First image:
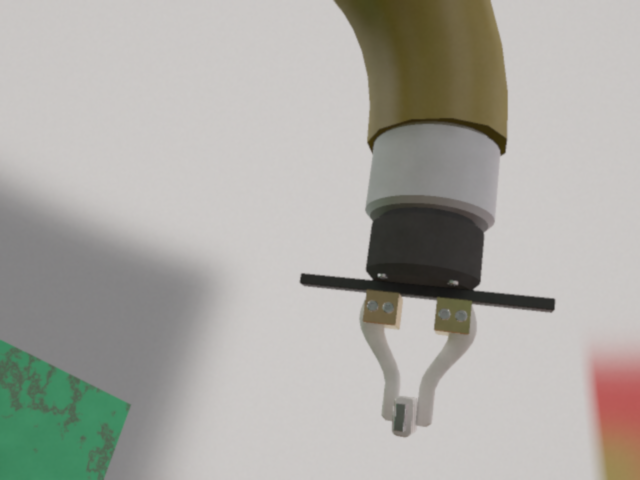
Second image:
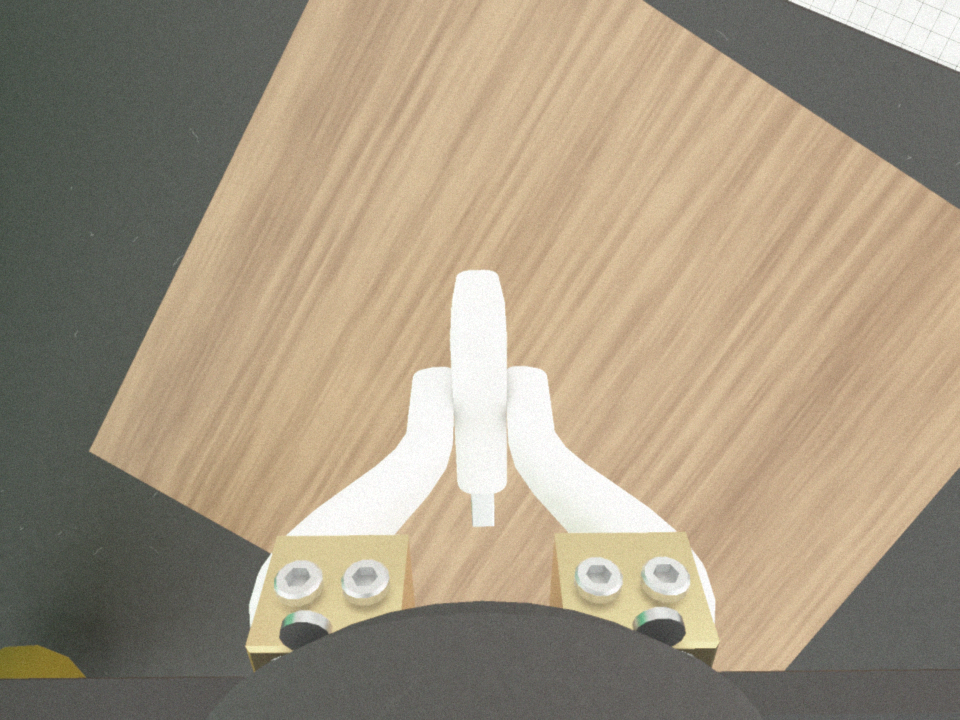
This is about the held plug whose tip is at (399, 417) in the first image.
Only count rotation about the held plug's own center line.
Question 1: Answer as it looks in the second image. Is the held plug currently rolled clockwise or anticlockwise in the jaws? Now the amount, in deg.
0.0°
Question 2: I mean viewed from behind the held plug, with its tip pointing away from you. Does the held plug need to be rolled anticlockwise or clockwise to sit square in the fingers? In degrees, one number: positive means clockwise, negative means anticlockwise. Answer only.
0.0
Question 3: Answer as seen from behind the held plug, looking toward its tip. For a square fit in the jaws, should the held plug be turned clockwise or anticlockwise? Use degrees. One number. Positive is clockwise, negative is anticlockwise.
0.0
